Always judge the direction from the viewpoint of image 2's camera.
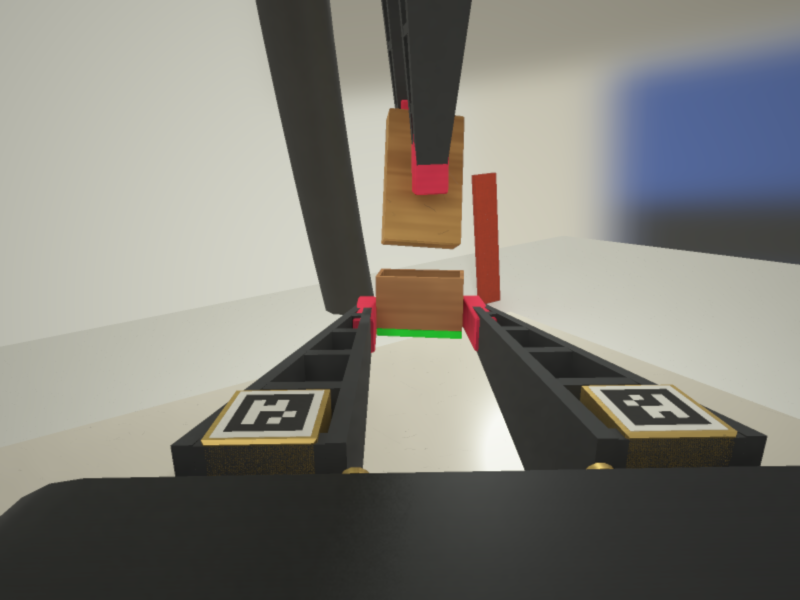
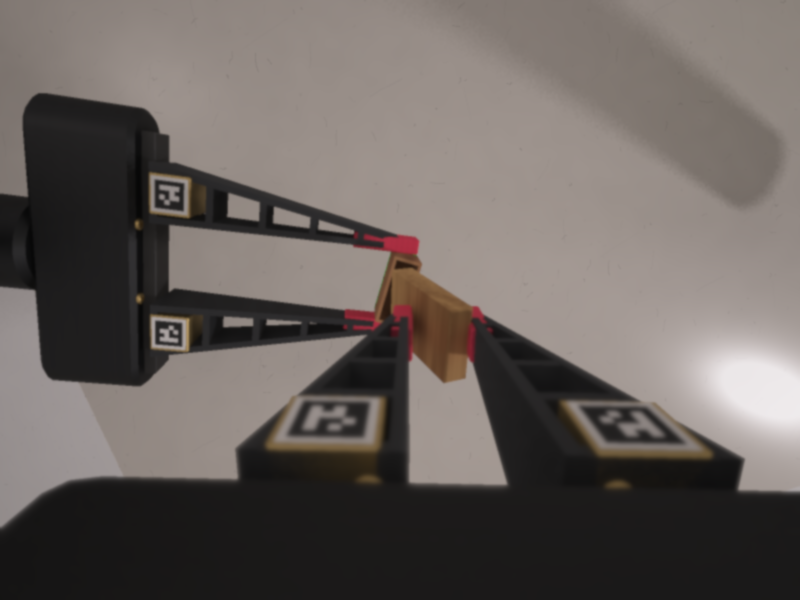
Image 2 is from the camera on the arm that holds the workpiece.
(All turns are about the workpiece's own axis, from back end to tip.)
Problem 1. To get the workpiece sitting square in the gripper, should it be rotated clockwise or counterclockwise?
counterclockwise
